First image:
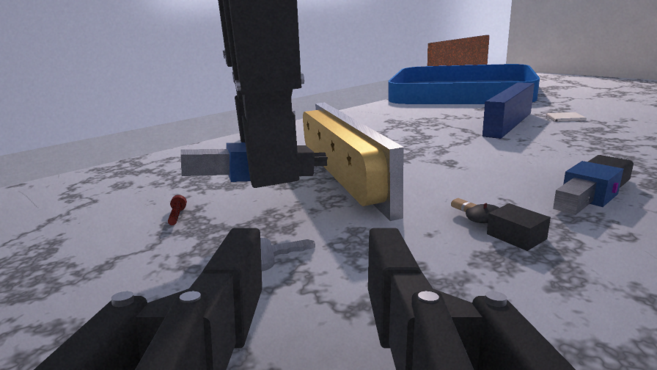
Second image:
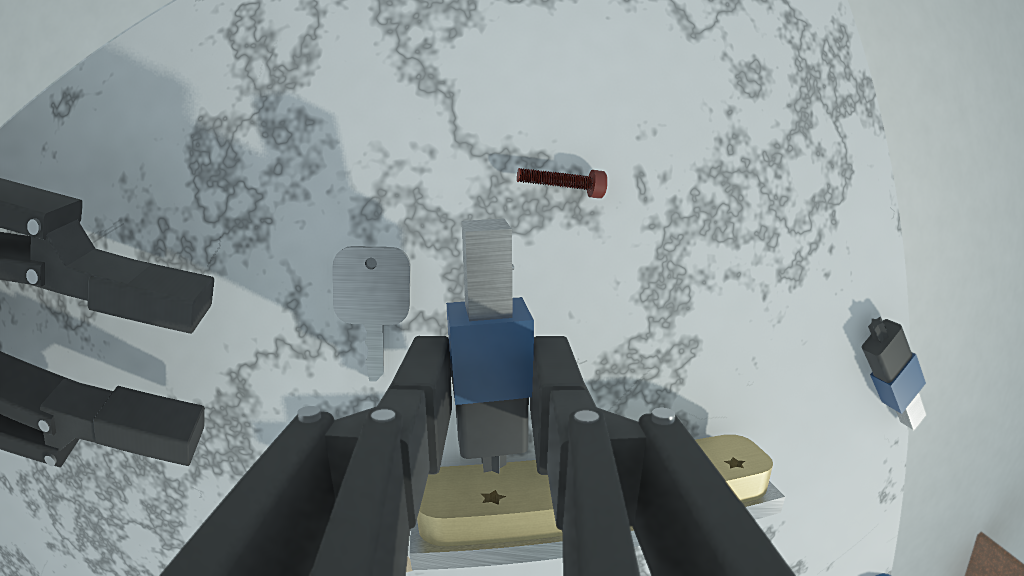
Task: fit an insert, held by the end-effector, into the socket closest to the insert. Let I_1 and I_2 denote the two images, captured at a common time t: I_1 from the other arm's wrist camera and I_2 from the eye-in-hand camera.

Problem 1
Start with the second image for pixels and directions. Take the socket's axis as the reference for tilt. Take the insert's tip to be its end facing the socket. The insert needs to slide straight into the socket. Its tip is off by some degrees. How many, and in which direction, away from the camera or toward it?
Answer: 9 degrees, away from the camera.

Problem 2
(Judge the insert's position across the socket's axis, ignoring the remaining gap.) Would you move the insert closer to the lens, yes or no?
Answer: No

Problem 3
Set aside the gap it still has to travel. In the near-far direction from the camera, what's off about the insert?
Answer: It's too near the camera.

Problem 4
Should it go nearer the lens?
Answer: No
